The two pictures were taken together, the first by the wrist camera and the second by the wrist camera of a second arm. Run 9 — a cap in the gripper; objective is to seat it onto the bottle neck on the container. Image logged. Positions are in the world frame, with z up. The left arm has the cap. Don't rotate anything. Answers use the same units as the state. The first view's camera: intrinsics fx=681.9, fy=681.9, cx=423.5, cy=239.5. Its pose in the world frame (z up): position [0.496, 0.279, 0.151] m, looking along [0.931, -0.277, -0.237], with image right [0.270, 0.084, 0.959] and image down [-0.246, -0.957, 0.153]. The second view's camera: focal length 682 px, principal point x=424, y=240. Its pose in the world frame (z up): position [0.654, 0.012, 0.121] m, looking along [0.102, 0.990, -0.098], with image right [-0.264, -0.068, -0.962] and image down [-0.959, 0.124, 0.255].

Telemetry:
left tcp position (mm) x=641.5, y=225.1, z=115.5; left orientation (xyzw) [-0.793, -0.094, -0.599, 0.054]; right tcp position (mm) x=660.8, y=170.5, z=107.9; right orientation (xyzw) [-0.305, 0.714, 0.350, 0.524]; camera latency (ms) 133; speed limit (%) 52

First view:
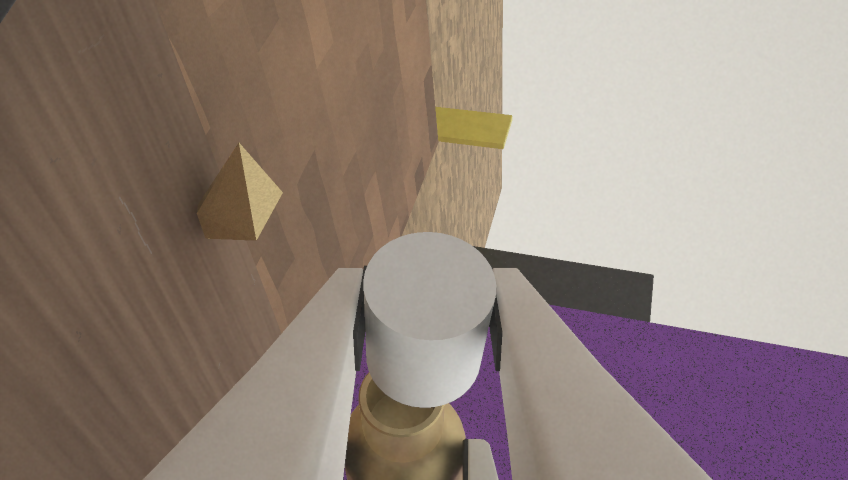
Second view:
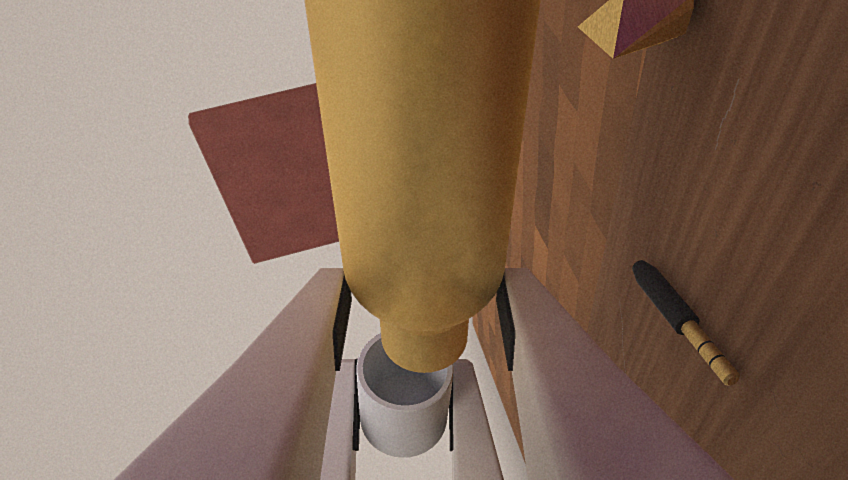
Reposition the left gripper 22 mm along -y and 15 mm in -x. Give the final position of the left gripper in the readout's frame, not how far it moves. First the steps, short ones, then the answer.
Now at x=641.5, y=225.1, z=115.5
Move by x=-15.0, y=-22.0, z=0.0
x: 641.5 - 15.0 = 626.5
y: 225.1 - 22.0 = 203.1
z: 115.5 + 0.0 = 115.5
Answer: x=626.5, y=203.1, z=115.5
